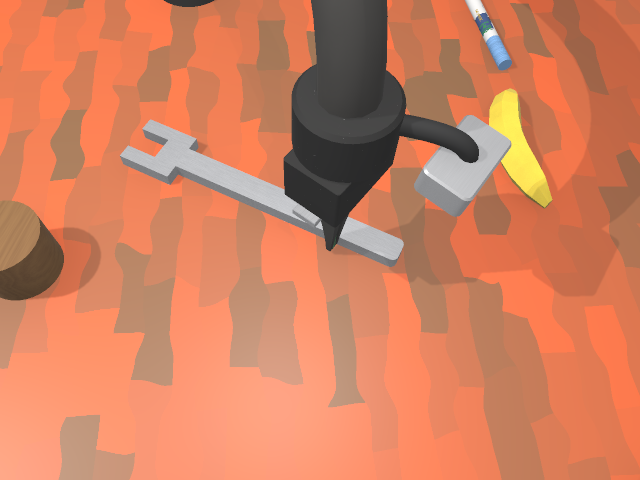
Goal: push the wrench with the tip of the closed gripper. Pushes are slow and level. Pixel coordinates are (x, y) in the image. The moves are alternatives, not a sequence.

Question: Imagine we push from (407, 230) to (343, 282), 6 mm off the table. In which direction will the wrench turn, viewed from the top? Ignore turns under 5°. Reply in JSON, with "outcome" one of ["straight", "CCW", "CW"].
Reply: {"outcome": "CW"}

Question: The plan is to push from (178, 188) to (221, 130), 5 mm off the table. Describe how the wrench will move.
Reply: It slides, and turns clockwise by about 25° (seen from above).
